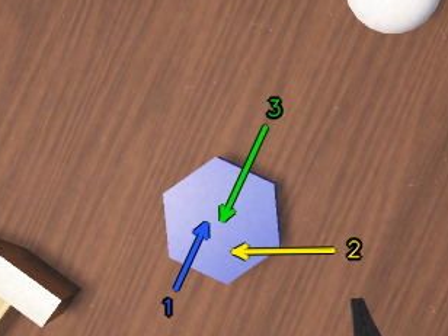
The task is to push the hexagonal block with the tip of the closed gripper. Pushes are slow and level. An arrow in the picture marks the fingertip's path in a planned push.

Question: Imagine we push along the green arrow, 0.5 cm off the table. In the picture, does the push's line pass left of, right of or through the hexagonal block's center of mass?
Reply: Through it

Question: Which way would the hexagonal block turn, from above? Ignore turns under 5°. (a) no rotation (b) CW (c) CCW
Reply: a
